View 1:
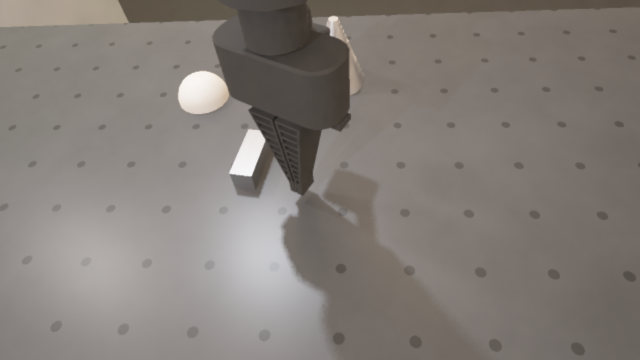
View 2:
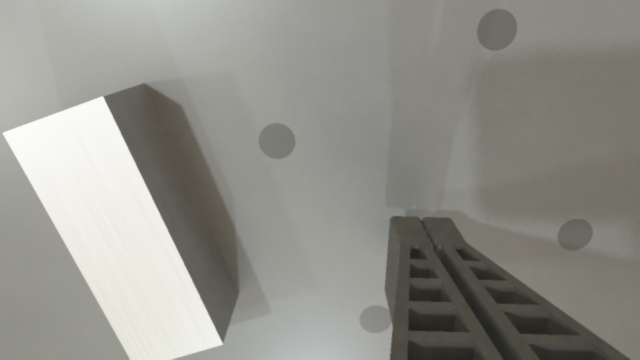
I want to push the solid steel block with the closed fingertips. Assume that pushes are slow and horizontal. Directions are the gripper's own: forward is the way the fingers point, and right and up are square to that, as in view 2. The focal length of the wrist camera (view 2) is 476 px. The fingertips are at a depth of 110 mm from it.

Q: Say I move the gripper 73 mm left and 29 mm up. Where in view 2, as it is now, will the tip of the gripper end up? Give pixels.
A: [89, 125]

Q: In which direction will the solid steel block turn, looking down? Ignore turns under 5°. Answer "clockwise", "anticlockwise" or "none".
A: anticlockwise

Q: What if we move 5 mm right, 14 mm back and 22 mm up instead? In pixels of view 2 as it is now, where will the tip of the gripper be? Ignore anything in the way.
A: [465, 186]

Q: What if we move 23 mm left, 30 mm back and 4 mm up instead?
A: [313, 313]

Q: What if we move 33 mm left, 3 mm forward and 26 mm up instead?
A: [275, 139]
